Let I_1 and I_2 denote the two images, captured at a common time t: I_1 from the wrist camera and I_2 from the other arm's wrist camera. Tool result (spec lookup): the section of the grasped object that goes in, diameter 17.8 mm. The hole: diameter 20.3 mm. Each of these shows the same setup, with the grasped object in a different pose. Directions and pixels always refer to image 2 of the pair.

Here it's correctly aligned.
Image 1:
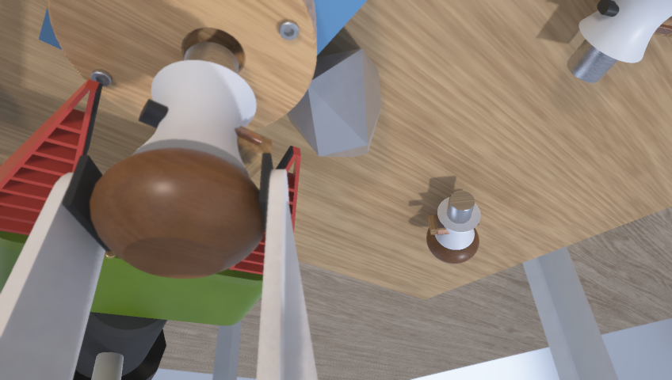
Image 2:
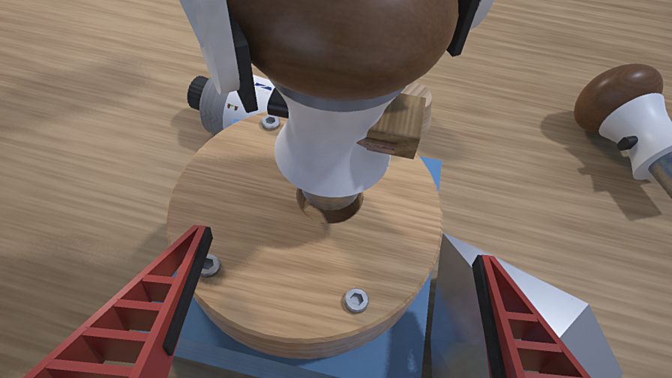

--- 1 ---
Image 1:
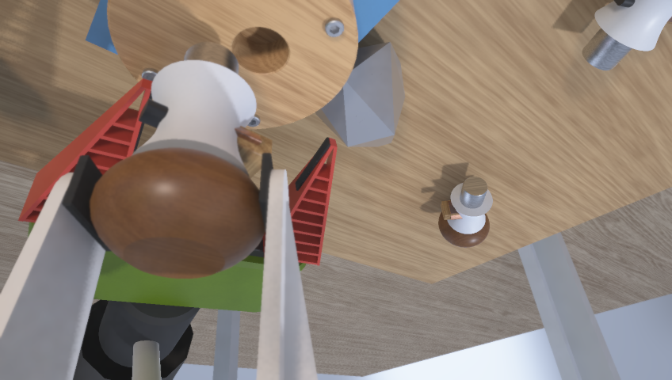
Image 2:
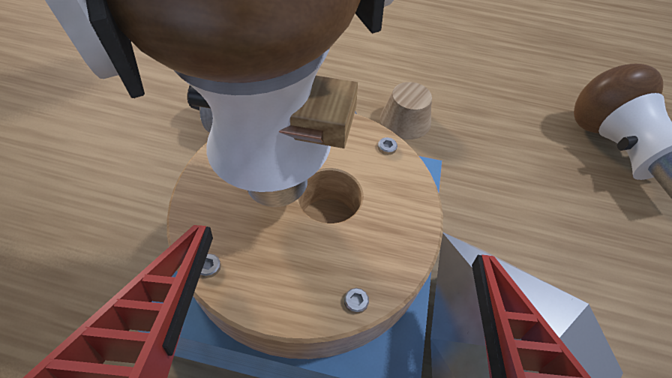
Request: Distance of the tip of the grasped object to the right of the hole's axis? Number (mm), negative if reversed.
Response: -16

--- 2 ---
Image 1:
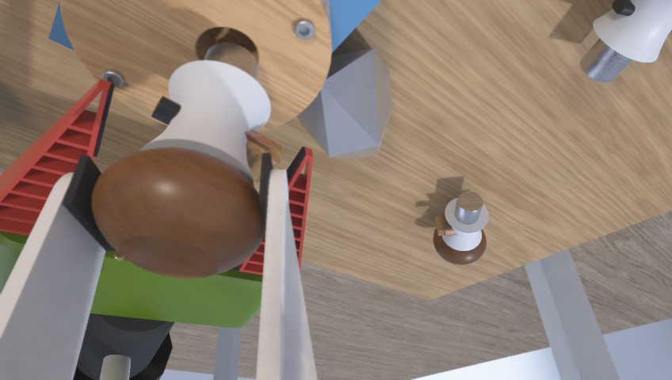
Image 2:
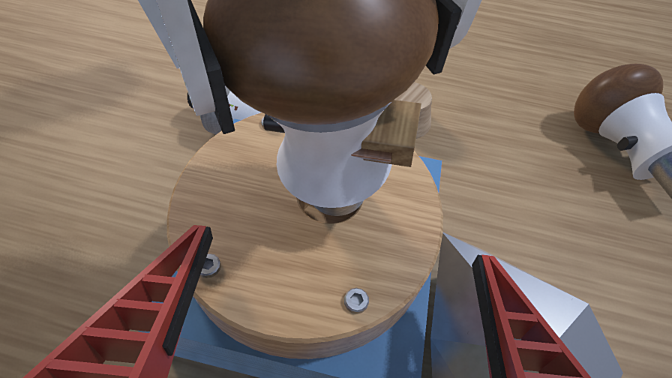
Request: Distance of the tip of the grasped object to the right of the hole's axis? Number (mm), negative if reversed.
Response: 2

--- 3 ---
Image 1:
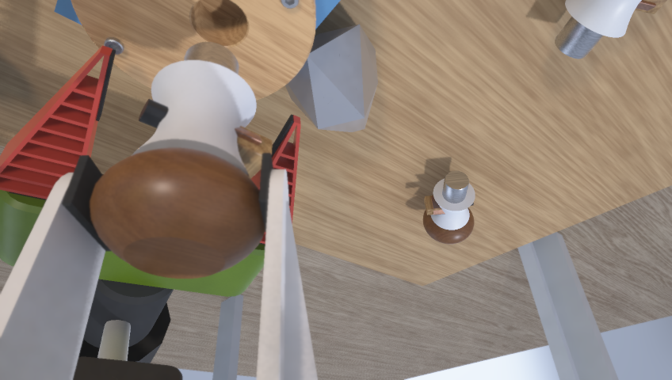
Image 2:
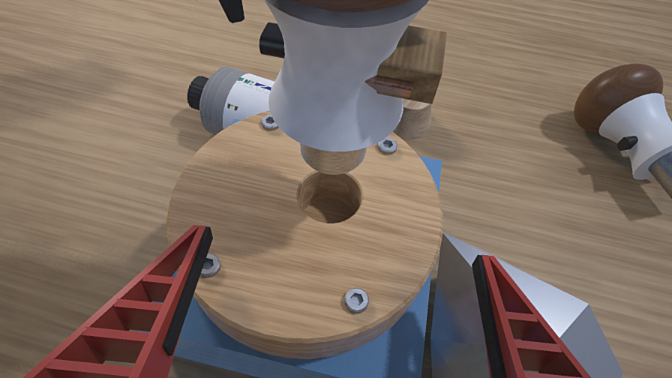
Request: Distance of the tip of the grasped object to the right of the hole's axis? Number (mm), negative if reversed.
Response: 0
